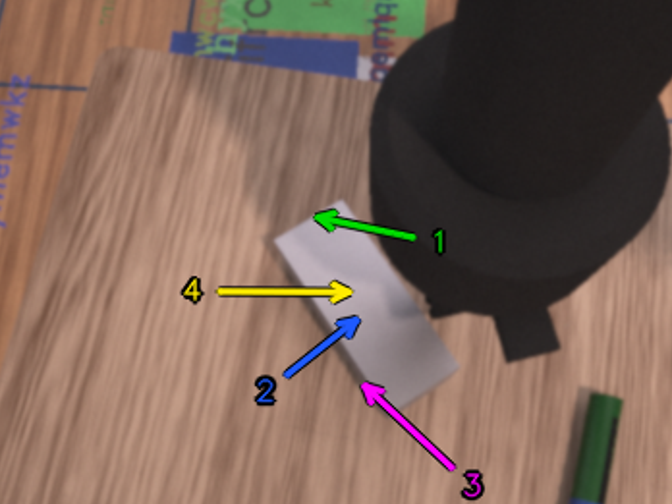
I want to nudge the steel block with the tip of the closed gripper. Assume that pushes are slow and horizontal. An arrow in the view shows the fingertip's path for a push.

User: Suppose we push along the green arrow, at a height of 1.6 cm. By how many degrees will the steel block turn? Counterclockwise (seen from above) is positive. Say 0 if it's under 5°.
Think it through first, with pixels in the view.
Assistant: The push goes from (413, 237) to (317, 217).
In the view, it goes mostly left.
The center of mass is at (365, 311).
The push's line passes above the center of mass.
Pushing left, above the center of mass, turns it counterclockwise.
Answer: 17
